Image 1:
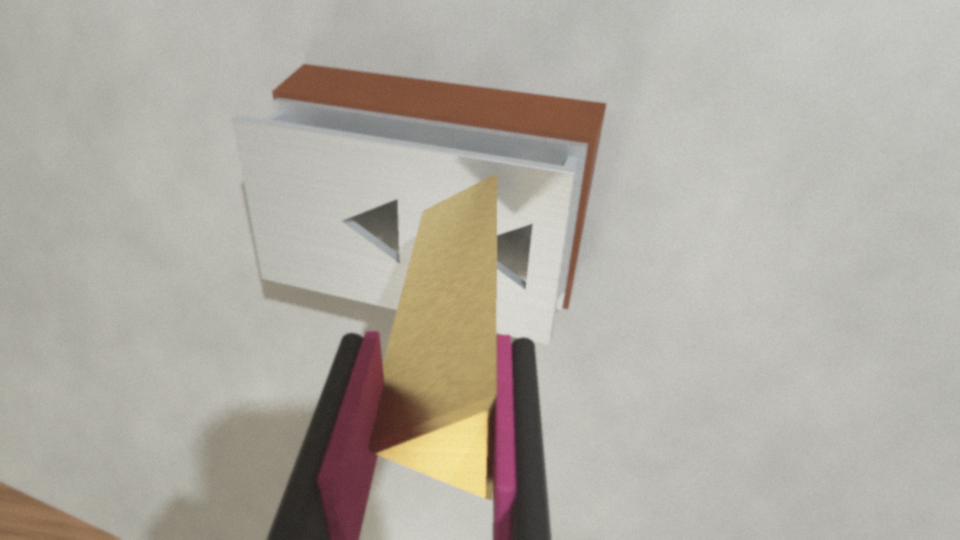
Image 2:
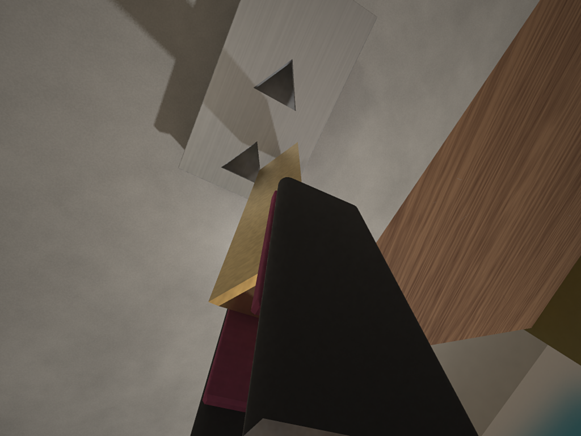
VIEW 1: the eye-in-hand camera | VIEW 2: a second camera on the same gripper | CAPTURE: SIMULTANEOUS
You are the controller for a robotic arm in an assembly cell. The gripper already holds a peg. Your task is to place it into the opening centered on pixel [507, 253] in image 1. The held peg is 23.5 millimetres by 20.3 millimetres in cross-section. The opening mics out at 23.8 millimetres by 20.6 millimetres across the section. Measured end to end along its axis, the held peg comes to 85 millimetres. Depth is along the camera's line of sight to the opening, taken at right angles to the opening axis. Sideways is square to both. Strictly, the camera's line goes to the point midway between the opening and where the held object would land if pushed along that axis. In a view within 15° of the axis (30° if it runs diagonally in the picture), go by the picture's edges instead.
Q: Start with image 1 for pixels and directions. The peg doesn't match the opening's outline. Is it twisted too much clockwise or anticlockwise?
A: anticlockwise
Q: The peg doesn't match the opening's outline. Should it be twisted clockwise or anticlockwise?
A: clockwise
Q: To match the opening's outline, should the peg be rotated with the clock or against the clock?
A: with
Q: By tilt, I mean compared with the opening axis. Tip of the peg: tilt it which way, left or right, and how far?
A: 14° to the right
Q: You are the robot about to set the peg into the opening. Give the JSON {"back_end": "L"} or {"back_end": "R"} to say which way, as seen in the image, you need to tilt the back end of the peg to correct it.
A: {"back_end": "L"}
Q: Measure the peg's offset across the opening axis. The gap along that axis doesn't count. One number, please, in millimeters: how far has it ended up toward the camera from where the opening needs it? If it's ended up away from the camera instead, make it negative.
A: +13.2 mm
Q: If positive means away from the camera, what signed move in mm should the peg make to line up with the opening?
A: +13.2 mm
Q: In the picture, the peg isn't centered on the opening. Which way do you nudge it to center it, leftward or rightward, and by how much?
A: Rightward, 15.6 mm
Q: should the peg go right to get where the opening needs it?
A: yes
